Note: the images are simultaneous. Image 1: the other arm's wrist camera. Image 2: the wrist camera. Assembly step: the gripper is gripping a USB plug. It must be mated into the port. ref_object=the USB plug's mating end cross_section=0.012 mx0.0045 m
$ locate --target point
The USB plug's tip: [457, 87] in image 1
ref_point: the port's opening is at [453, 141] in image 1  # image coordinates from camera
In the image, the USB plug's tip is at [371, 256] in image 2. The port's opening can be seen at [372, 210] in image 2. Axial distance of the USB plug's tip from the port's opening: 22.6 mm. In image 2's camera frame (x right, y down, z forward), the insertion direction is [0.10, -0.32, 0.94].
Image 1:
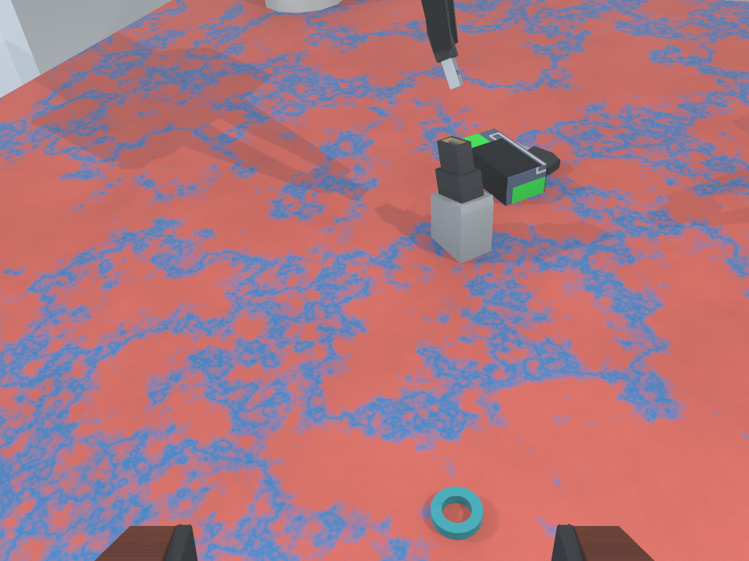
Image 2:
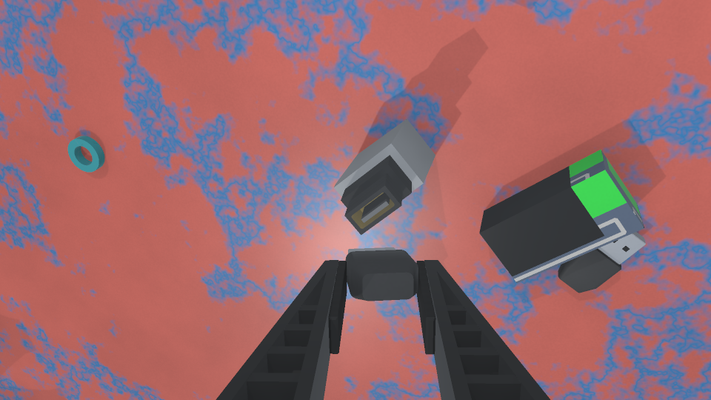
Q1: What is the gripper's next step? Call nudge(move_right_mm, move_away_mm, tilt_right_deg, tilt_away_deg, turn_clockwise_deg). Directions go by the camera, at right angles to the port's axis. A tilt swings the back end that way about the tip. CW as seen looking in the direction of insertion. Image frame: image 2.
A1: nudge(-2.1, -4.0, -8, 15, -38)
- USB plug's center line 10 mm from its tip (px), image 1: [449, 64]
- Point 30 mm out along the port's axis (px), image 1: [444, 71]
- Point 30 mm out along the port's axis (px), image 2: [363, 252]
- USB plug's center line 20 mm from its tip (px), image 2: [381, 274]
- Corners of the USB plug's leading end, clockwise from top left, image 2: [348, 248], [394, 247], [394, 264], [348, 265]
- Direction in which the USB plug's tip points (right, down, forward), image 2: [-0.08, -0.10, 0.99]
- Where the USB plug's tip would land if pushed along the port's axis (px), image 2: [377, 224]
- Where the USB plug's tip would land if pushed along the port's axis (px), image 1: [463, 139]

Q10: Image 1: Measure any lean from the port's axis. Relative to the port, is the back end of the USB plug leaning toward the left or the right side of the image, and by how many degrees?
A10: Toward the left side, 11 degrees

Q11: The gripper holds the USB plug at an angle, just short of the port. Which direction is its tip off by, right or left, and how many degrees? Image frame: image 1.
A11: Right, 11 degrees

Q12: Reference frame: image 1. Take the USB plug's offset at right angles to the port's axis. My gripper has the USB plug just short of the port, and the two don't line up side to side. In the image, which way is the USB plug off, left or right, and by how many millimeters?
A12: Right, 4 mm

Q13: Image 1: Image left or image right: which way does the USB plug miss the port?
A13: Image right
